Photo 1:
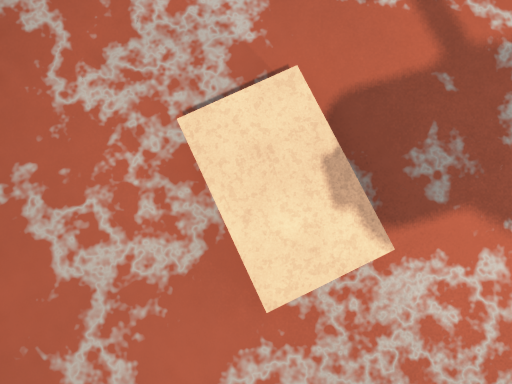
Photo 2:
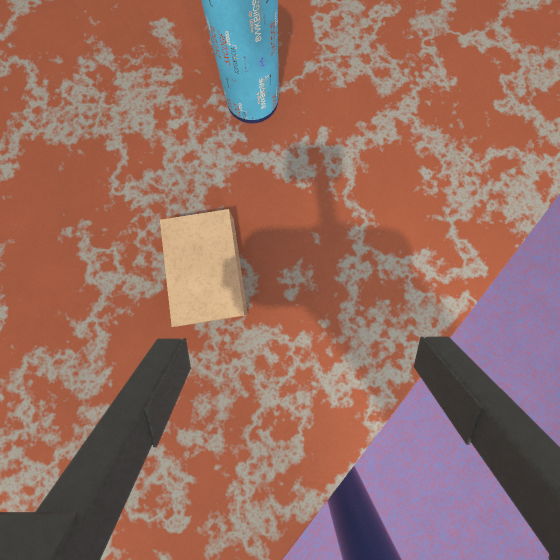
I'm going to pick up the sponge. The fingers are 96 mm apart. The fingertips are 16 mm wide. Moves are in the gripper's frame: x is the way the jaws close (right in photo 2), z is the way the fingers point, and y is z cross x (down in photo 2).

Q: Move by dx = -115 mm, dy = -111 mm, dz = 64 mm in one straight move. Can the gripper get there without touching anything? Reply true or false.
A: true
